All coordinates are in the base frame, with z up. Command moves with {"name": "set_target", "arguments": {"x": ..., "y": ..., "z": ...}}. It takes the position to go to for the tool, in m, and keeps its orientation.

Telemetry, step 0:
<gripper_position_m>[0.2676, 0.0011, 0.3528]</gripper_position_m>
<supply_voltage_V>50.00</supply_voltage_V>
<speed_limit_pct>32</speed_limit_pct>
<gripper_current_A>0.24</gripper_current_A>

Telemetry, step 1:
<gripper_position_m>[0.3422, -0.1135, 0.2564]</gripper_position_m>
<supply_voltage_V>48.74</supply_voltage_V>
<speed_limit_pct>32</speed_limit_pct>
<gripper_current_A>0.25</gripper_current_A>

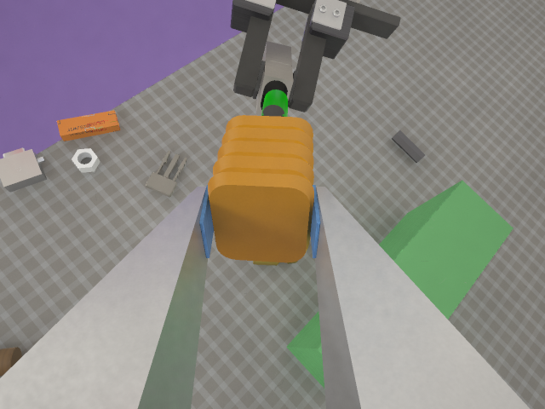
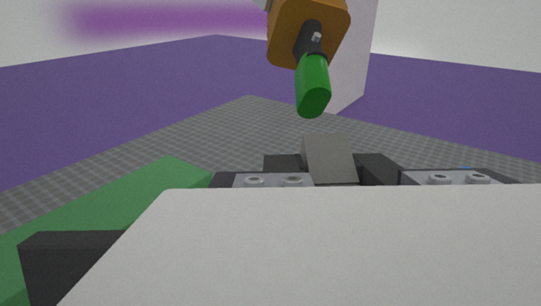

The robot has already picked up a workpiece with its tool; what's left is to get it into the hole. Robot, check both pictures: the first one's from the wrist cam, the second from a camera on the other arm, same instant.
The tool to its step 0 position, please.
{"name": "set_target", "arguments": {"x": 0.2676, "y": 0.0011, "z": 0.3528}}
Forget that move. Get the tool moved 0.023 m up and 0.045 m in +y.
{"name": "set_target", "arguments": {"x": 0.3422, "y": -0.0685, "z": 0.2794}}
